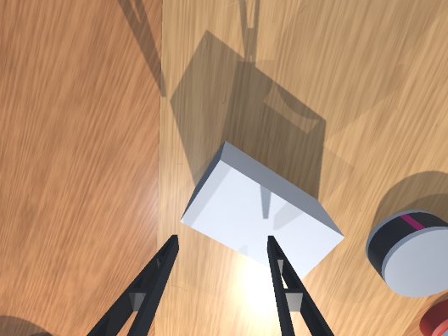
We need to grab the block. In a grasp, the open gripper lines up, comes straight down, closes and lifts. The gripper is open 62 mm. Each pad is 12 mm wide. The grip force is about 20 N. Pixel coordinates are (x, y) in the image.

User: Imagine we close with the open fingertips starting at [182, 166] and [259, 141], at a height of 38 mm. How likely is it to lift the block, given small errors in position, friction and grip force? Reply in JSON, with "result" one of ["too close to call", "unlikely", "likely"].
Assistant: {"result": "unlikely"}
